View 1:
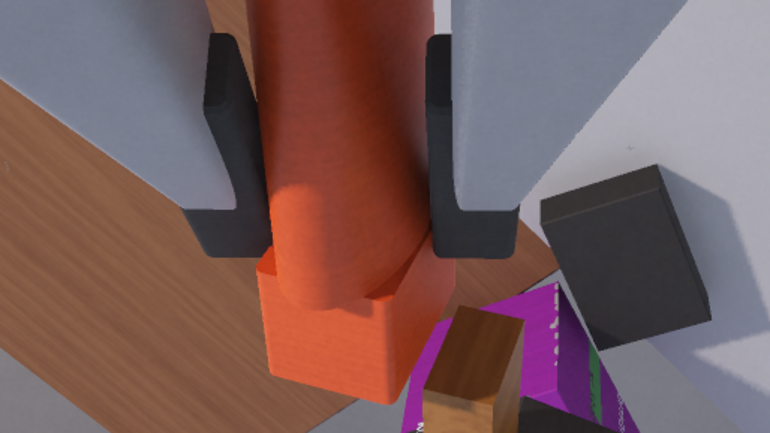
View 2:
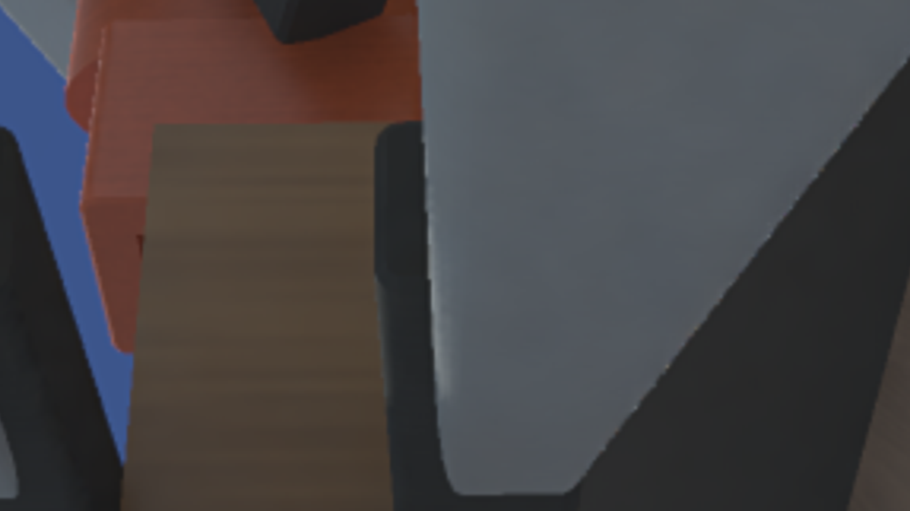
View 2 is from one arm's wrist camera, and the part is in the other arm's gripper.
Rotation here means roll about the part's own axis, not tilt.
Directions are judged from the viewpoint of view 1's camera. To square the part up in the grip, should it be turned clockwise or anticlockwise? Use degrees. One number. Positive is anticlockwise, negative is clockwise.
19
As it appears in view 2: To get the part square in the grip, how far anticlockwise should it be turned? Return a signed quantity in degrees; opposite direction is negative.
-19
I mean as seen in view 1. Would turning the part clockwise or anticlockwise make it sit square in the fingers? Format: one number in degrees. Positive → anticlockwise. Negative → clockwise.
19
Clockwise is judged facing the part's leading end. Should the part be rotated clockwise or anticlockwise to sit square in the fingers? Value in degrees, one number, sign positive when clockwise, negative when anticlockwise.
19
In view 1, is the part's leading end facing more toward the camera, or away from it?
Away
